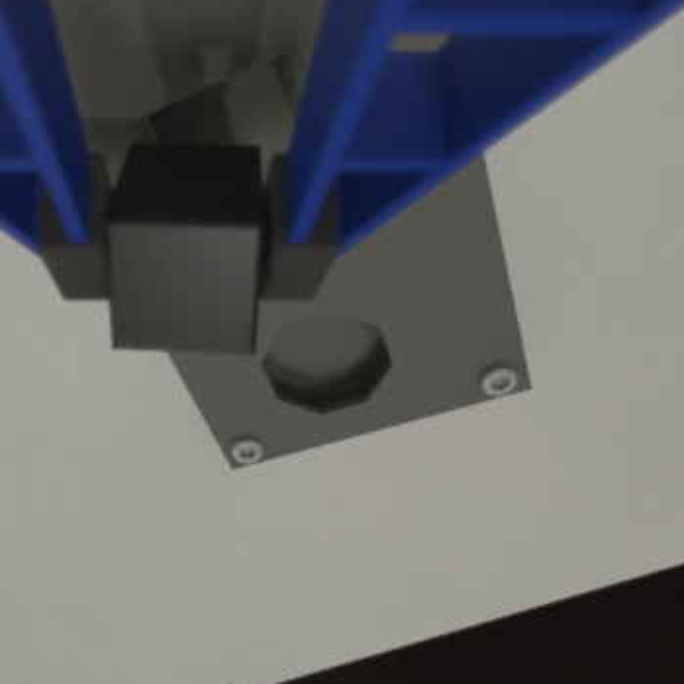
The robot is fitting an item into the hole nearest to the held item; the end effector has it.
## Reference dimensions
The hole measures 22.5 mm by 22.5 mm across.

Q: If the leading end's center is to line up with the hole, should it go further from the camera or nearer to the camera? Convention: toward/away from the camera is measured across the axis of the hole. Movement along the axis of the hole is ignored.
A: Nearer
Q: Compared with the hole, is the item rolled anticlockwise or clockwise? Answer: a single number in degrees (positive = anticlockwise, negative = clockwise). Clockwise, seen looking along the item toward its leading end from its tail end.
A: -24
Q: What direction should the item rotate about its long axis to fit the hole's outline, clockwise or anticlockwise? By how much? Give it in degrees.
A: Anticlockwise, 24°
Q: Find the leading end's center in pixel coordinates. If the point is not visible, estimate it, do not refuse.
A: (195, 203)
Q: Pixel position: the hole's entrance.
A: (242, 156)
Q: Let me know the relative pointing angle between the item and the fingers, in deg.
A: 48°
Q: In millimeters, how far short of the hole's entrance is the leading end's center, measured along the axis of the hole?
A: 10.8 mm
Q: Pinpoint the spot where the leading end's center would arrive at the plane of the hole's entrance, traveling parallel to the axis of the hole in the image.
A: (198, 174)
